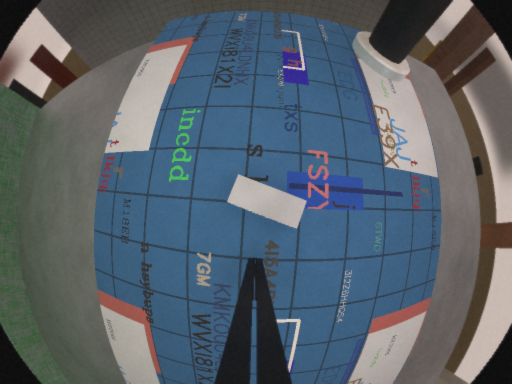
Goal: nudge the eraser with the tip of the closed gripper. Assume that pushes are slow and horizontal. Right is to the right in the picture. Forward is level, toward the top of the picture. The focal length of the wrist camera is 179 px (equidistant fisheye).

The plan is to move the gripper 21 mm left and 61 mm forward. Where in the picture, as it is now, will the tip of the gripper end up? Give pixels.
(225, 177)

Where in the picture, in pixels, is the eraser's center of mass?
(266, 202)

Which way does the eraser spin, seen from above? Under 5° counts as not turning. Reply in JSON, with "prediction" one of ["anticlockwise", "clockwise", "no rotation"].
{"prediction": "clockwise"}
